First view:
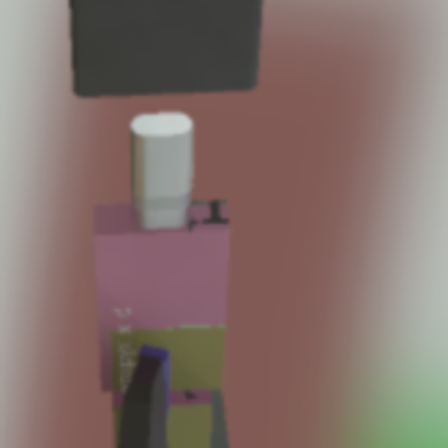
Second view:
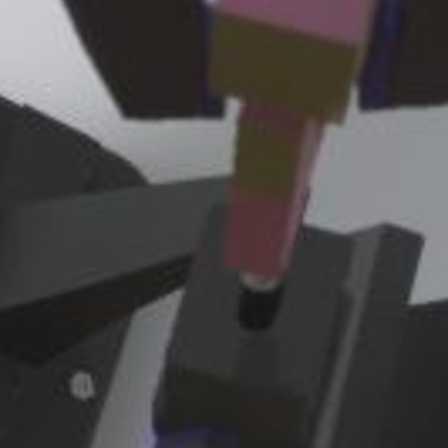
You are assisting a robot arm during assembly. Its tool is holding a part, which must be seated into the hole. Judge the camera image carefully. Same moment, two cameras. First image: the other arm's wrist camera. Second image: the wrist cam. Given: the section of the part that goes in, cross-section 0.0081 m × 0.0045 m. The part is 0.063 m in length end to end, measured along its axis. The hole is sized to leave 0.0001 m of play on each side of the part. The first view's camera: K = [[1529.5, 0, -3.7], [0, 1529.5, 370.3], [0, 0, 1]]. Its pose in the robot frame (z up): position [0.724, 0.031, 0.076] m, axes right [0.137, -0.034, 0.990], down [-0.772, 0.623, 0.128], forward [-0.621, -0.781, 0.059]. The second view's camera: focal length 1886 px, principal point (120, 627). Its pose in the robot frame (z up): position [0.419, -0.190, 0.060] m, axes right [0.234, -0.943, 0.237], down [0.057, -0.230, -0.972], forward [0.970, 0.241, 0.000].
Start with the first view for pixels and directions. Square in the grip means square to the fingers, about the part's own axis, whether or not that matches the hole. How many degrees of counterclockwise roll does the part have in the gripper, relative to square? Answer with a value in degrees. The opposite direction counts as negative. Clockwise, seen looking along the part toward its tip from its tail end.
-19

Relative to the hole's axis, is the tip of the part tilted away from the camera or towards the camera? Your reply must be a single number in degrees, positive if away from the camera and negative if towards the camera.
0

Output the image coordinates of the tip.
(161, 124)

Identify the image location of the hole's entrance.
(161, 50)

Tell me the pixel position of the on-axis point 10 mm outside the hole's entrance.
(161, 114)

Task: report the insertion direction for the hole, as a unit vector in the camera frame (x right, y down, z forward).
[-0.07, -0.67, -0.74]

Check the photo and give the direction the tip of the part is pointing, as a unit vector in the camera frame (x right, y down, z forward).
[-0.08, -0.67, -0.74]

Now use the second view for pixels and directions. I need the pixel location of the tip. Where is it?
(266, 259)

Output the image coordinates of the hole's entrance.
(260, 299)

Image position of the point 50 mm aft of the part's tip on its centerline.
(298, 29)

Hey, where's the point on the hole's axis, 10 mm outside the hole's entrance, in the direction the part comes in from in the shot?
(265, 266)

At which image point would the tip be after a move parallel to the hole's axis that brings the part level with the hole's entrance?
(260, 298)

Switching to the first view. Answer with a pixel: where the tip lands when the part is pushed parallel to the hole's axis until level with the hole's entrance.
(162, 49)
